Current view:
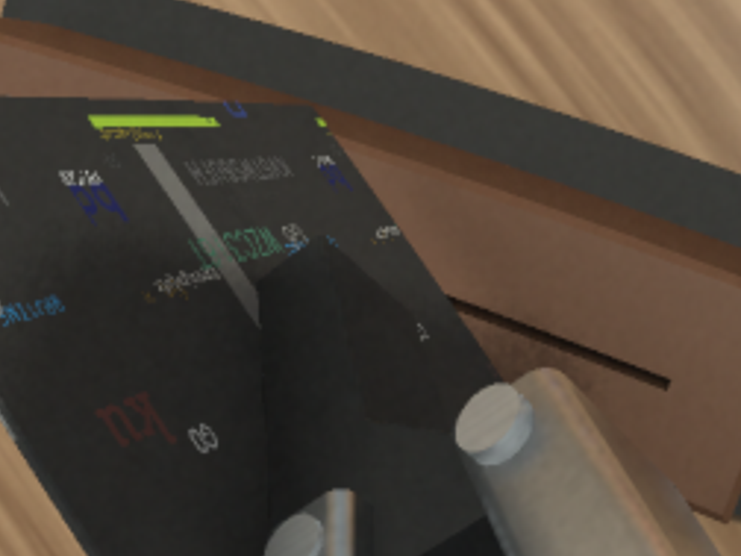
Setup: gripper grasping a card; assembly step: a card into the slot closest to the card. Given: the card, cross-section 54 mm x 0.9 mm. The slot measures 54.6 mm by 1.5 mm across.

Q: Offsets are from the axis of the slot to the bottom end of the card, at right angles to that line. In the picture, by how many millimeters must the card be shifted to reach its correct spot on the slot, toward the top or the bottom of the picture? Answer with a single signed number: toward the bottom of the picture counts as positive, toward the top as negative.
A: +2 mm

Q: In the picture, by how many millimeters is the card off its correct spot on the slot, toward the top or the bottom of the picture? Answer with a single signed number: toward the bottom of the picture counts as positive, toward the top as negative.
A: -2 mm

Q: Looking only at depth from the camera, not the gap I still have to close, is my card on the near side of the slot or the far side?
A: It's on the near side.

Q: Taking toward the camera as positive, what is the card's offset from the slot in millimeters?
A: 1 mm

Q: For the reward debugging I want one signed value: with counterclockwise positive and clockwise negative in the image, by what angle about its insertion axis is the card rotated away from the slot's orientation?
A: -36.0°

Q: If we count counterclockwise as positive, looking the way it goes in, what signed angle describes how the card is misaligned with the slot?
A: -36.0°

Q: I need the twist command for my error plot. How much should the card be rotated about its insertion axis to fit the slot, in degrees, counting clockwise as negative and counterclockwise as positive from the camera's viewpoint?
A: 36.0°
